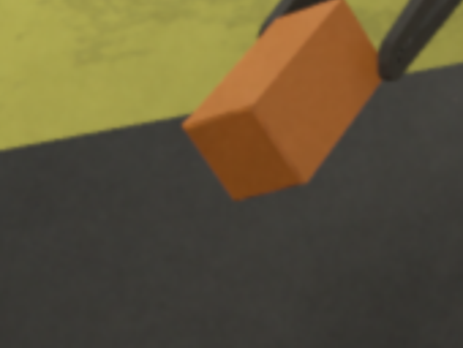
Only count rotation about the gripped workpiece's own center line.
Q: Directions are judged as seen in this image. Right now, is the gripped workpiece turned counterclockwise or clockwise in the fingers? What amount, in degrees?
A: 27° counterclockwise

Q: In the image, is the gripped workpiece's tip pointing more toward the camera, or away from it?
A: Toward

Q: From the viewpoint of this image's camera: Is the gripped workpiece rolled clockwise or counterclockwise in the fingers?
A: Counterclockwise
